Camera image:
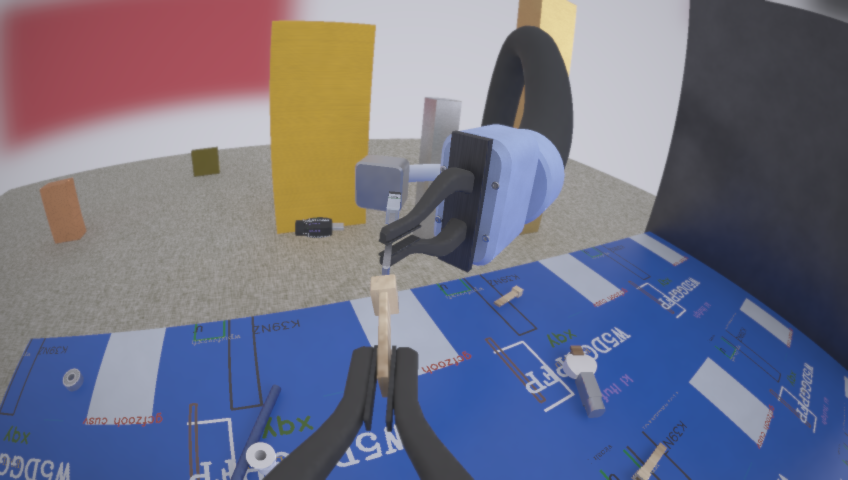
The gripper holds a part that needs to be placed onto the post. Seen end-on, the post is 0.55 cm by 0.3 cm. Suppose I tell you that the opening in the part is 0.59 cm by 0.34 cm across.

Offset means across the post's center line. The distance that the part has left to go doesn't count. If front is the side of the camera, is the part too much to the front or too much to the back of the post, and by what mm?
Too much to the front, 1.1 mm.
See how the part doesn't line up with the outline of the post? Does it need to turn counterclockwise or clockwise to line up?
clockwise
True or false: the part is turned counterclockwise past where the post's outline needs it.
True
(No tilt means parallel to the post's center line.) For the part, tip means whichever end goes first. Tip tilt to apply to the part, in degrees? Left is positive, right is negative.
-3°
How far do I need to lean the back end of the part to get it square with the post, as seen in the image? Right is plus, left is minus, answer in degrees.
-3°
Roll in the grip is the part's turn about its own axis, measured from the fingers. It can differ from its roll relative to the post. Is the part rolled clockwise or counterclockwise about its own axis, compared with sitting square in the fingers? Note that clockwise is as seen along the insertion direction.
Counterclockwise
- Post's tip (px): (385, 273)
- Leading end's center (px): (384, 287)
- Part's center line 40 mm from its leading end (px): (384, 372)
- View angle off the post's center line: 32°
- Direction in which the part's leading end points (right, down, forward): [-0.07, -0.43, 0.90]
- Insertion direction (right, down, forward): [-0.01, -0.43, 0.90]
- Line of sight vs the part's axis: 35°
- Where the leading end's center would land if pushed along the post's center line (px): (386, 270)
